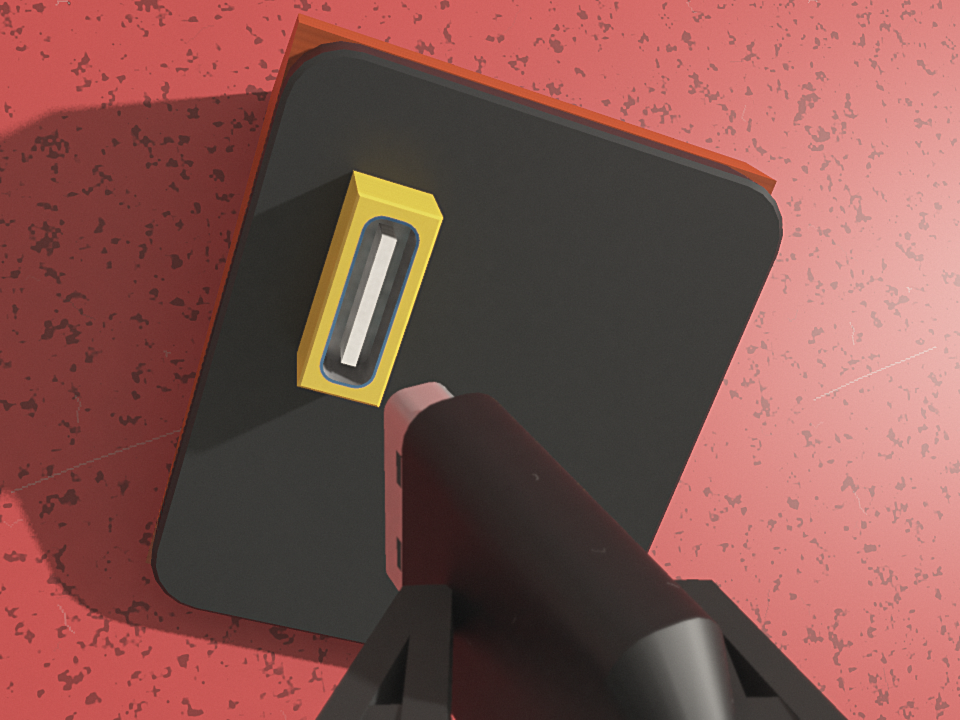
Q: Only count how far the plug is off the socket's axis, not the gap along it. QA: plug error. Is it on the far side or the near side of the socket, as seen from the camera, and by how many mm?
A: Far side, 4 mm
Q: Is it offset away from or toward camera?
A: Away
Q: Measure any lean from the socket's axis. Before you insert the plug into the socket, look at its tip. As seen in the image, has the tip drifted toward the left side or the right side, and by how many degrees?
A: The left side, 18 degrees
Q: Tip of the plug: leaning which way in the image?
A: Left
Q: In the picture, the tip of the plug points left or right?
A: left
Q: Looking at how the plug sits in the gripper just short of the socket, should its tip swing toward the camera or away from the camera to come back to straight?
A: Its tip should swing 12° away from the camera.
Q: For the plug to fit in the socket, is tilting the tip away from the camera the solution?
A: Yes
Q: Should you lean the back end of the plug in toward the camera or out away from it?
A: toward
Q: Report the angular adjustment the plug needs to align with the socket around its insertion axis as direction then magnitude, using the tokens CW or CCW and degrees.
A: CW 20
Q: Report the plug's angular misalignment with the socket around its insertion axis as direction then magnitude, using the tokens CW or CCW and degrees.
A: CCW 20
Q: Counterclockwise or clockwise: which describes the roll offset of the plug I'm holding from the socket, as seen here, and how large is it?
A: Counterclockwise, 20°.
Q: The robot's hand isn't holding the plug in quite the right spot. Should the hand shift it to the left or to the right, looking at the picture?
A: It should shift it to the left.
